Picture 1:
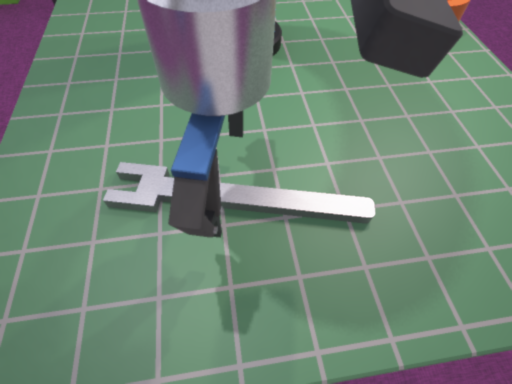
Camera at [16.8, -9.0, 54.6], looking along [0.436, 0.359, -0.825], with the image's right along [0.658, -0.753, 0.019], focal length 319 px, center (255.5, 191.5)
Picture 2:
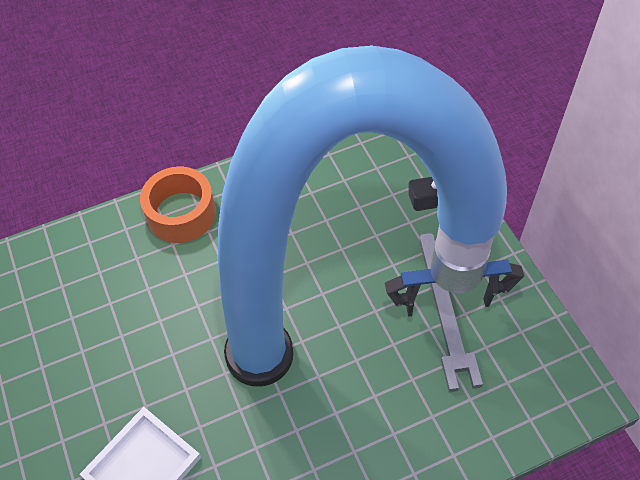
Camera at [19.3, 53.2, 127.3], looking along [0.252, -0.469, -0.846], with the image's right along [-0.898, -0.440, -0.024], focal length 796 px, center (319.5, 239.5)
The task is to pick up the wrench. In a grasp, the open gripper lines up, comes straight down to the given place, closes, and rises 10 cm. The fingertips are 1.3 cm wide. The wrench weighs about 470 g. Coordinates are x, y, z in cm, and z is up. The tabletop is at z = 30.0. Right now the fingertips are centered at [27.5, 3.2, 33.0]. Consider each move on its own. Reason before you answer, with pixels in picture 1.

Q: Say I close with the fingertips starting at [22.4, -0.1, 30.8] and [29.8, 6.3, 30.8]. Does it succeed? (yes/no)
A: Open fingertips: [213, 255] and [221, 160]
Their height above the table: 0.8 cm
Way in: clear.
The fingers overlap it by 0.4 cm from their tips.
Width at the pads: 1.9 cm
Once gripped, the pads press on it head-on.
Weight: about 470 g
Center of mass: [228, 196], 0.9 cm horizontally from the middle of where it's gripped
The pads can hold that.
Answer: yes

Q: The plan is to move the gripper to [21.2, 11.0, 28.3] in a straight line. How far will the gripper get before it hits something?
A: Path of the gripper's tip: [226, 178] to [124, 202]
Height above the table: 3.0 cm to -1.7 cm
After 7.2 cm, a finger hits the table at [146, 244].
Answer: About 7.2 cm

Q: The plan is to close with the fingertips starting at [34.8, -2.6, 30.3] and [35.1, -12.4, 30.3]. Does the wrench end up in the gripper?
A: Open fingertips: [325, 182] and [425, 242]
Their height above the table: 0.3 cm
Way in: clear.
The fingers overlap it by 0.8 cm from their tips.
They only catch its edge, so the first finger pushes it aside.
Answer: No.
